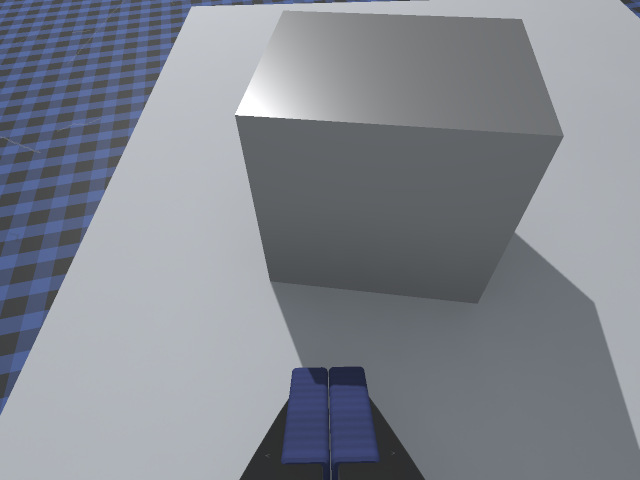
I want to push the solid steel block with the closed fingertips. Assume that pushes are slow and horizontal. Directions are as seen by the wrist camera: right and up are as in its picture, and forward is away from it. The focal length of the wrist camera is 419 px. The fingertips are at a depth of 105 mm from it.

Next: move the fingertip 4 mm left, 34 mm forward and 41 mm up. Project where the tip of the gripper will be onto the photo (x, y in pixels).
[312, 224]

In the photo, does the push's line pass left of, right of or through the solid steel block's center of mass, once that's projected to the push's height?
Left of it

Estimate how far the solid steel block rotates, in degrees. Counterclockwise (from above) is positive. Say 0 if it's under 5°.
-24
